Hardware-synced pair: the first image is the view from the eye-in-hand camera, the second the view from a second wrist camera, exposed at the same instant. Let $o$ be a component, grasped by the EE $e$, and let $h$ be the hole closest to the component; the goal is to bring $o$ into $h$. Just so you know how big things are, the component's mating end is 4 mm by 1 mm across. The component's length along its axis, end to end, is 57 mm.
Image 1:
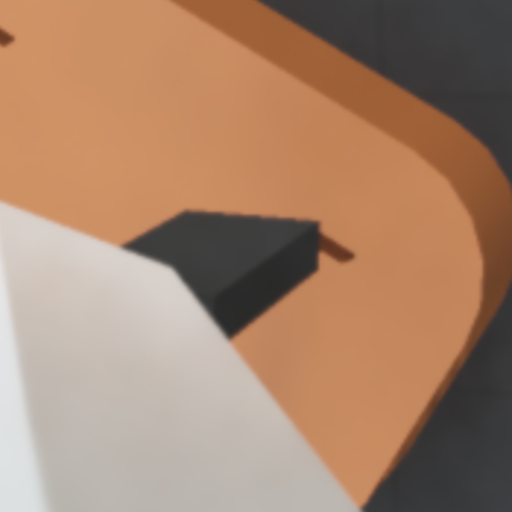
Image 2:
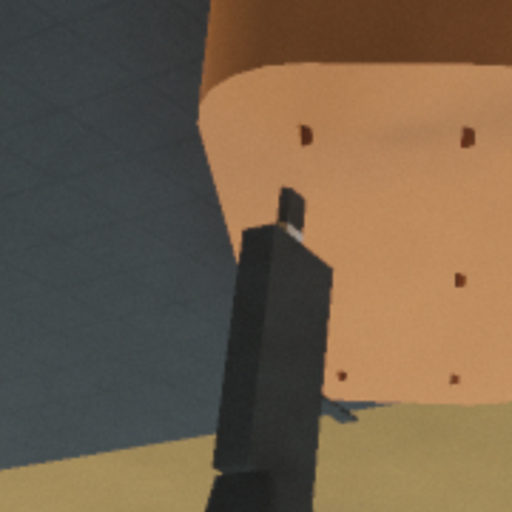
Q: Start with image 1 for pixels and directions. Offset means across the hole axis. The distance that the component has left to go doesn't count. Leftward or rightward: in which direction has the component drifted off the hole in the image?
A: Leftward
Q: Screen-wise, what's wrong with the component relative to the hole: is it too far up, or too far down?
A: It's too far up on the screen.
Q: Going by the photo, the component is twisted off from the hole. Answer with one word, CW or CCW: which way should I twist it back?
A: CW
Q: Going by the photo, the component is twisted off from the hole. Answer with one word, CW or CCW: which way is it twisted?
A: CCW
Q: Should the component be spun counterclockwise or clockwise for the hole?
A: Clockwise
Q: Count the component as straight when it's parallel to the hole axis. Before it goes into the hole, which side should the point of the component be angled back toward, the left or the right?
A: It should be angled back toward the right.
